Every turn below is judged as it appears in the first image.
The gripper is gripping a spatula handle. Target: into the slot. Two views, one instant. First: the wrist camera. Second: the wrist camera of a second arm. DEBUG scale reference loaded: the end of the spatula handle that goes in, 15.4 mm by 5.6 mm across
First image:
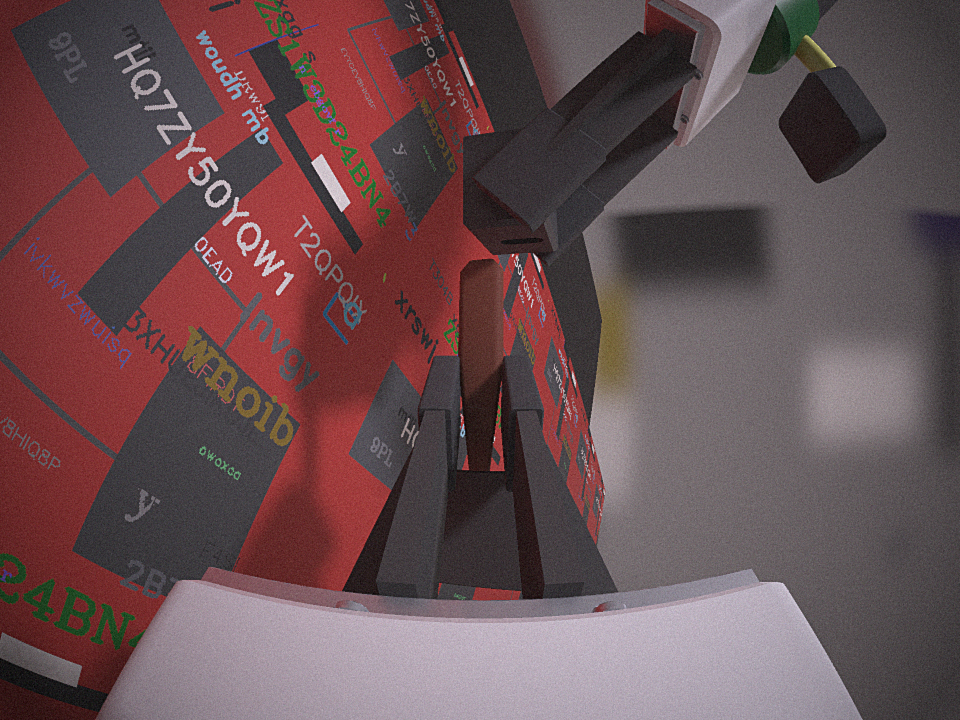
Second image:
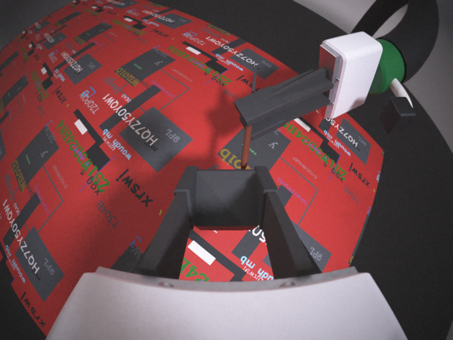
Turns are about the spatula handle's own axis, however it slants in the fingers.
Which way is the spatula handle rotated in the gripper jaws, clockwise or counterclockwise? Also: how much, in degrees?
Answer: 15° counterclockwise
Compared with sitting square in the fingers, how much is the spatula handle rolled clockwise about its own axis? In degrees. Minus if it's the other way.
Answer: -15
